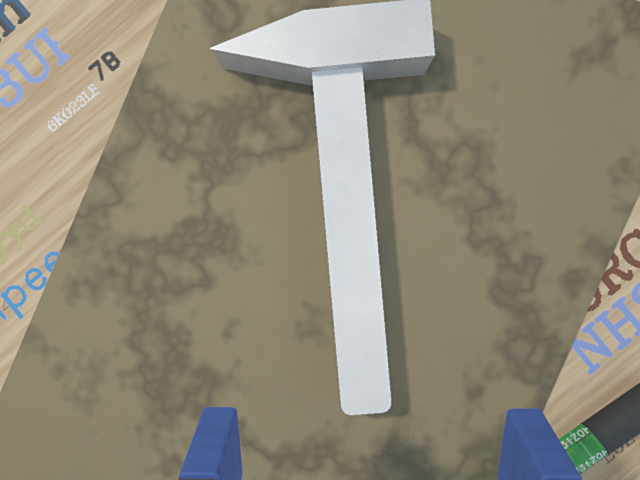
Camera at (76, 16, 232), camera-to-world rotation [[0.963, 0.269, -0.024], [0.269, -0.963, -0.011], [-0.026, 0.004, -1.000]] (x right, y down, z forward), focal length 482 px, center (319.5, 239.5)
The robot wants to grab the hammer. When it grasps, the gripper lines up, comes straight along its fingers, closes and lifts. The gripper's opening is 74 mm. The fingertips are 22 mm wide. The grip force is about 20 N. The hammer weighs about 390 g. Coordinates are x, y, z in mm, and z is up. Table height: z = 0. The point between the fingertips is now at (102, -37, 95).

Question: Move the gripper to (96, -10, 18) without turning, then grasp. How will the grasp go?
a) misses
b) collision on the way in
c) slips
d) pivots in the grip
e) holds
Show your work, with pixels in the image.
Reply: Open fingertips: (277, 305) and (444, 305)
Their height above the table: 18 mm
Way in: clear.
The fingers overlap it by 5 mm from their tips.
Width at the pads: 22 mm
Once gripped, the pads press on it about 10° from head-on.
Weight: about 390 g
Center of mass: (342, 65)
That's more twist than the pads can resist.
Answer: d

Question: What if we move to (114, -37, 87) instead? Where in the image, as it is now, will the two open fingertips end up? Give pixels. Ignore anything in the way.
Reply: (283, 440) and (529, 442)

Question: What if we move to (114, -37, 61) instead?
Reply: (290, 410) and (499, 411)
